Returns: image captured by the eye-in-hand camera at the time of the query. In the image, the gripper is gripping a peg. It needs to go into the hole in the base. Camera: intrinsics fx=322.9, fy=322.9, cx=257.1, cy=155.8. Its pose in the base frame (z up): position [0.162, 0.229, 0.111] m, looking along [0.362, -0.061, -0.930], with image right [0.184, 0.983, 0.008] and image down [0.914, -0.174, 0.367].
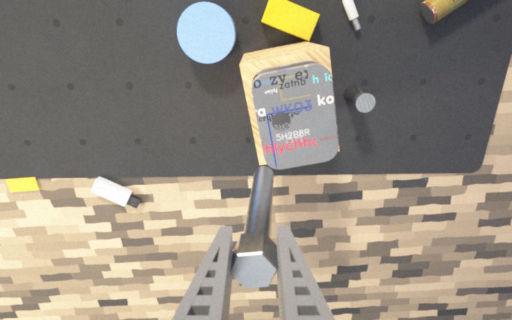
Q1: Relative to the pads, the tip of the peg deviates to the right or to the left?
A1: right
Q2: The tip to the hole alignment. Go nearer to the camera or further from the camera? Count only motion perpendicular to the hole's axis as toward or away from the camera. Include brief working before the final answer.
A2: Tip at [263, 175], hole at [281, 121]
Gap along the axis ≈ 29.5 mm
Pushed straight in, it lands at [262, 155]
Its miss has a component of 30.5 px further from the camera
Scale that way ≈ 1.52 px/mm
Offset = 30.5 / 1.52 = 20.1 mm
So: nearer
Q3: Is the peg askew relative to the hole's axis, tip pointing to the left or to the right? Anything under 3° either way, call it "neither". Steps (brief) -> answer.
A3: Tip at [263, 175]
50 mm back along its center line: [258, 227]
If it were straight, that would be at [266, 227]
The difference has a component of 8.9 px to the left
At about 2.45 px/mm, that's 8.9 / 2.45 = 3.6 mm
Its tail end leans asin(3.6 / 50) = 4° that way, so its tip points to the right
So: right
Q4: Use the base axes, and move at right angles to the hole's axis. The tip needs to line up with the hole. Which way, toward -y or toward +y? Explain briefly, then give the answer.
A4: Move to the right ≈ 14.9 mm, along [0.02, 1.00, 0.00]
Move further from the camera ≈ -20.1 mm, along [1.00, -0.02, 0.00]
y: 14.9 × 1.0 + -20.1 × -0.02 = 15.3 mm
So: +y
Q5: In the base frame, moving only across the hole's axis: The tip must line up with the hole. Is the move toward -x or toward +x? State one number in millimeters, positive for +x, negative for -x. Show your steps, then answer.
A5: Move to the right ≈ 14.9 mm, along [0.02, 1.00, 0.00]
Move further from the camera ≈ -20.1 mm, along [1.00, -0.02, 0.00]
x: 14.9 × 0.02 + -20.1 × 1.0 = -19.8 mm
So: -19.8
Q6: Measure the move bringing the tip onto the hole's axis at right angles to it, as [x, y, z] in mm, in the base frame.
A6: [-19.7, 15.4, 0.0]
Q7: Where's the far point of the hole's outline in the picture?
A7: [282, 131]
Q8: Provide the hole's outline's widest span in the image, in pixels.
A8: 20 px
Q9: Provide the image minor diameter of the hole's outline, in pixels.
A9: 19 px
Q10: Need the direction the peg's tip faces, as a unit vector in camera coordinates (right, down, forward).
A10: [0.06, -0.37, 0.93]
